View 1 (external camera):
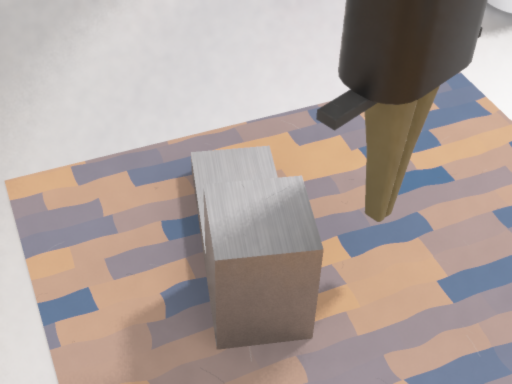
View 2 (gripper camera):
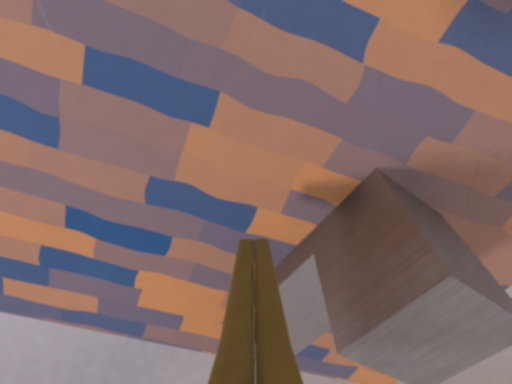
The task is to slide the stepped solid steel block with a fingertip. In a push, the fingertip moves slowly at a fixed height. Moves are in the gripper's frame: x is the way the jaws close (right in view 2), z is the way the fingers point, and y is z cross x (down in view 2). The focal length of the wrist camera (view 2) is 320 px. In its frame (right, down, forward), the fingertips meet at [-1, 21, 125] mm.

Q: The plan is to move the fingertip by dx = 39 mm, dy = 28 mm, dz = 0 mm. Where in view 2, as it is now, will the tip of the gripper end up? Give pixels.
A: [343, 293]

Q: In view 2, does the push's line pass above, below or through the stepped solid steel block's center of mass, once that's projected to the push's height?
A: Through it

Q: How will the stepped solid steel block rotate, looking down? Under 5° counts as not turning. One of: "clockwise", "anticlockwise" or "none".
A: none

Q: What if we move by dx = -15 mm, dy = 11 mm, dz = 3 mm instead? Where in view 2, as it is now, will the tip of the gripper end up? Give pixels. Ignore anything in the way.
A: [218, 262]

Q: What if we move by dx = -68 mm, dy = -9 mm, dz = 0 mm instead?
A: [72, 231]
